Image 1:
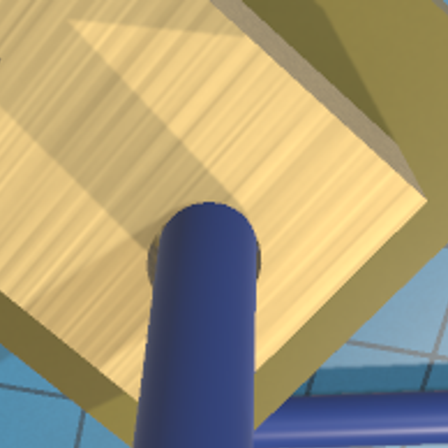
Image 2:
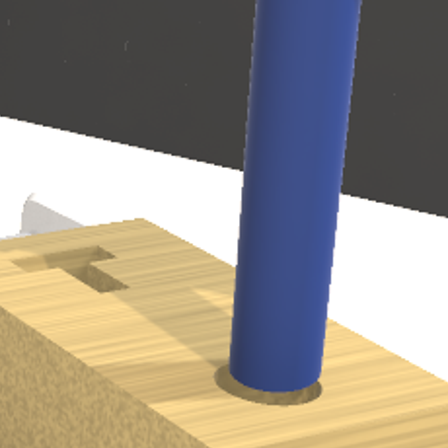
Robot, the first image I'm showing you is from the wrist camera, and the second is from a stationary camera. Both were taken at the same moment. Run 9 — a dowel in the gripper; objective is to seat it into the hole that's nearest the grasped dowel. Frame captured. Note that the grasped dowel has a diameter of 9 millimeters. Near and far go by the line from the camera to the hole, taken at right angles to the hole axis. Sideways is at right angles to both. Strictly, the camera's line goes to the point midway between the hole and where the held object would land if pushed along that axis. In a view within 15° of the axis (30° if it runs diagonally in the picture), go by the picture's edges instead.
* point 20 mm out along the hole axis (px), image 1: (210, 345)
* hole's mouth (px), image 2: (267, 382)

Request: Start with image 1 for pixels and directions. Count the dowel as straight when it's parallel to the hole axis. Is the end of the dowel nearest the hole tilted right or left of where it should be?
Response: right
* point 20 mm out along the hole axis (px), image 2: (301, 196)
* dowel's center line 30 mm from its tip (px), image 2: (299, 96)

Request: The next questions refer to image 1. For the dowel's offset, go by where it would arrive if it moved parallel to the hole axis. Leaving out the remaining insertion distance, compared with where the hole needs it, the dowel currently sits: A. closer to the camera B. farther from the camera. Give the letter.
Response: A

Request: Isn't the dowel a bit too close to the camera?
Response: Yes
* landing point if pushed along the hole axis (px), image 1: (207, 244)
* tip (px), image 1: (207, 247)
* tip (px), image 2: (274, 368)
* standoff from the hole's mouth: 0.9 mm
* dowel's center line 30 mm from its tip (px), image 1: (193, 429)
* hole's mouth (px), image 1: (203, 263)
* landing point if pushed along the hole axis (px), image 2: (273, 376)

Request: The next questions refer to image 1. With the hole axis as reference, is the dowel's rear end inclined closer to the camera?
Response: no

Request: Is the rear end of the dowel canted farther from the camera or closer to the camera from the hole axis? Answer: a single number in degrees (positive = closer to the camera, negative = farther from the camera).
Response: -8

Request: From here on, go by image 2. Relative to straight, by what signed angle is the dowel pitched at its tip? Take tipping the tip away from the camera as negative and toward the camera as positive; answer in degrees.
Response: -8°

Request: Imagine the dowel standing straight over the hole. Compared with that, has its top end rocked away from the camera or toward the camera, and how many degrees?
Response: Toward the camera, 8 degrees.
